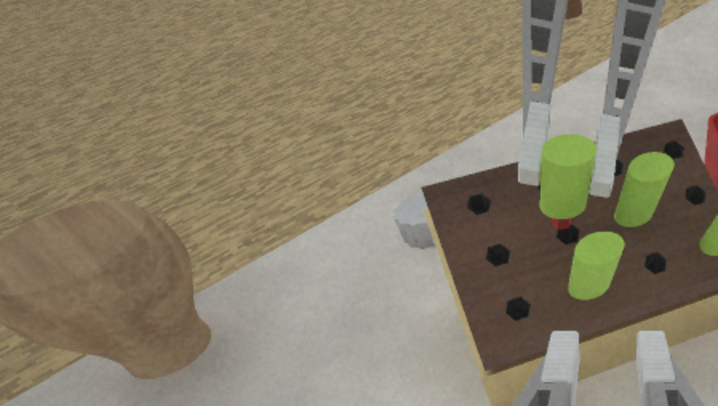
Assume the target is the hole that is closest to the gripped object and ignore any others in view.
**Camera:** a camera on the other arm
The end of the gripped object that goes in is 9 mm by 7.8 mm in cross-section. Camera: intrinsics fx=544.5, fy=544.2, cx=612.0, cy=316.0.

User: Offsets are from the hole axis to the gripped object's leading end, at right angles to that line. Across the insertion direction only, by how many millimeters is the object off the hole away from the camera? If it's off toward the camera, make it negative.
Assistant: +2.3 mm

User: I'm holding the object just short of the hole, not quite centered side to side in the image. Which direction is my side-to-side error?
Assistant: Leftward.

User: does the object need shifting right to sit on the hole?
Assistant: yes

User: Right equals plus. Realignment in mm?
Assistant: 3.4 mm

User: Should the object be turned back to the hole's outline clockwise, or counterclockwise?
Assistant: counterclockwise

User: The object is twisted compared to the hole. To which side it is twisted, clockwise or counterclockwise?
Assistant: Clockwise

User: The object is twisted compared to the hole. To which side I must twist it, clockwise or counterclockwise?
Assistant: Counterclockwise
